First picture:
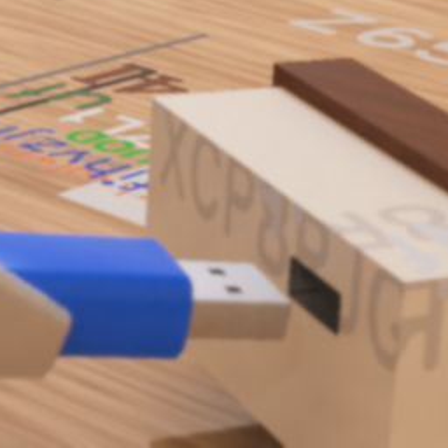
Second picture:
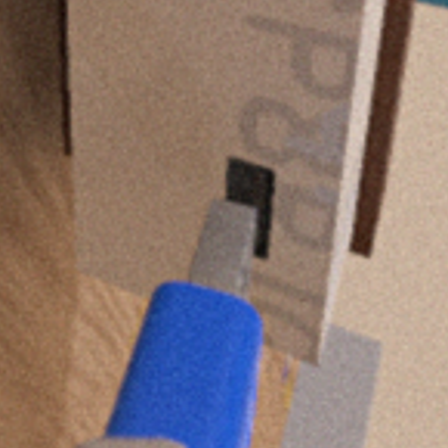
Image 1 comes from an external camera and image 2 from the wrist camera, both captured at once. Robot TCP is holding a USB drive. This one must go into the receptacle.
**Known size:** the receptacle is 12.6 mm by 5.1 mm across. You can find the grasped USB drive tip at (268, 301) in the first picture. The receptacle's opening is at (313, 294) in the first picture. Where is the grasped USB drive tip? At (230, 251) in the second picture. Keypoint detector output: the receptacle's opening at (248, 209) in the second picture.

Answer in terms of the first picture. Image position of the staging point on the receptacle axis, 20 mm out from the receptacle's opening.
(149, 315)
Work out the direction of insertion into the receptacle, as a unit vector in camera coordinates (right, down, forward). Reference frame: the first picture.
[0.89, -0.05, 0.45]
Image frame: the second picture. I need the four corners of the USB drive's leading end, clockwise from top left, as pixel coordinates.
(211, 196), (257, 207), (248, 304), (204, 292)
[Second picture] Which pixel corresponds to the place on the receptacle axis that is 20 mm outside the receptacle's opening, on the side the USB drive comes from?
(178, 381)
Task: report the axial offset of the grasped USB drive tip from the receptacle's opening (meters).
0.006 m
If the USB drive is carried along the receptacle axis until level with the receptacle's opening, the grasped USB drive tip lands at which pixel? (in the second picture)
(247, 209)
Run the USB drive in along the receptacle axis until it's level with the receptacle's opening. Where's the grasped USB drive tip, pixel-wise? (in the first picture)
(313, 295)
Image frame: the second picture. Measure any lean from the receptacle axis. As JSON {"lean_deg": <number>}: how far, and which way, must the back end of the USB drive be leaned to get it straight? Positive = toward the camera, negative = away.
{"lean_deg": -6.3}
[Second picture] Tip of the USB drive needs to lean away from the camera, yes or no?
No
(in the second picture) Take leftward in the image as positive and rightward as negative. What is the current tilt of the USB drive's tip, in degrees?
5.7°
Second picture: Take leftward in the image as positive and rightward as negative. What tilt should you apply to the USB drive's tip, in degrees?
-5.7°
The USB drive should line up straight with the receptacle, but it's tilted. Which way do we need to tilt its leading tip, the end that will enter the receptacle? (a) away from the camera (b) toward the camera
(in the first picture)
a
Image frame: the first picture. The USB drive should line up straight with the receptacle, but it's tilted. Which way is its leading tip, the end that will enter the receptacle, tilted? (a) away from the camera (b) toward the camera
b
